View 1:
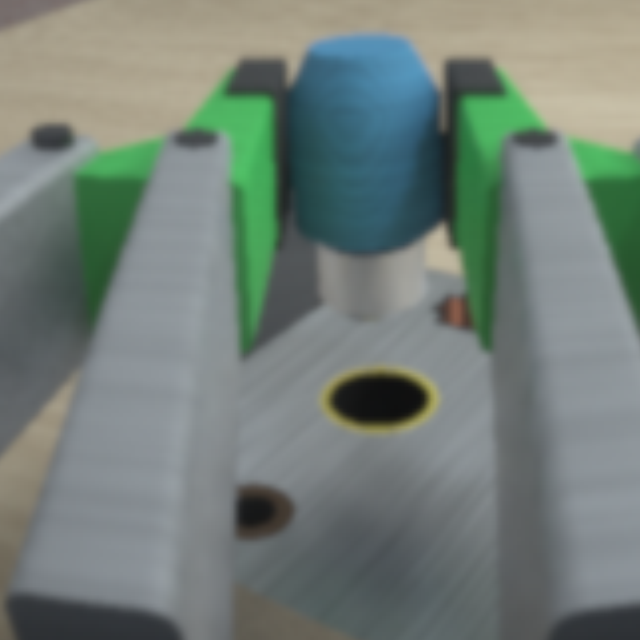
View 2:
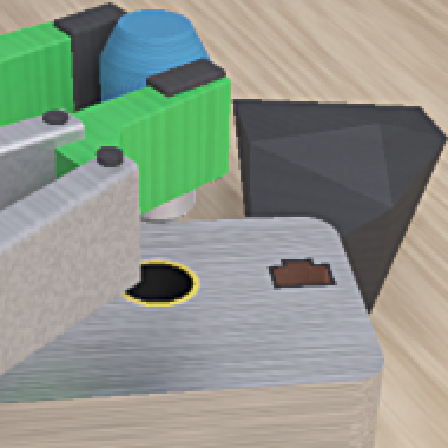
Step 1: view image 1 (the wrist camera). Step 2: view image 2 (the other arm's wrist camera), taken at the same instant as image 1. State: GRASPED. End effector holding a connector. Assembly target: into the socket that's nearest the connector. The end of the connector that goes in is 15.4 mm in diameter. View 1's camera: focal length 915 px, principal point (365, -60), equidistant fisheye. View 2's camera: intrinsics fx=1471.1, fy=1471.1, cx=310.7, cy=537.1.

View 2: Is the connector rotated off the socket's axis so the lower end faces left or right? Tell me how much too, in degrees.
0 degrees
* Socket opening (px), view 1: (379, 398)
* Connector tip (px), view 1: (374, 303)
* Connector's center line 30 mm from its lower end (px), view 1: (363, 111)
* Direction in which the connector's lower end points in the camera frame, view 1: [0.05, 0.99, 0.10]
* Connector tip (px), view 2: (157, 211)
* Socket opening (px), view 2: (157, 282)
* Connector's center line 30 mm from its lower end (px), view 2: (155, 71)
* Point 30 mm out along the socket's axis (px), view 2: (156, 155)
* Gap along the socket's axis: 17.0 mm
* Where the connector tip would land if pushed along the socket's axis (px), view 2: (158, 280)
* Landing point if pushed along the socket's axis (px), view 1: (376, 395)

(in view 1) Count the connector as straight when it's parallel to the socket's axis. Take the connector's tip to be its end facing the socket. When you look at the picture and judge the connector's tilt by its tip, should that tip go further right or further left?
The tip should go further left.

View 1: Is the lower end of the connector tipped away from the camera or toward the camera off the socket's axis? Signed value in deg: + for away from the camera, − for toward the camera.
-1
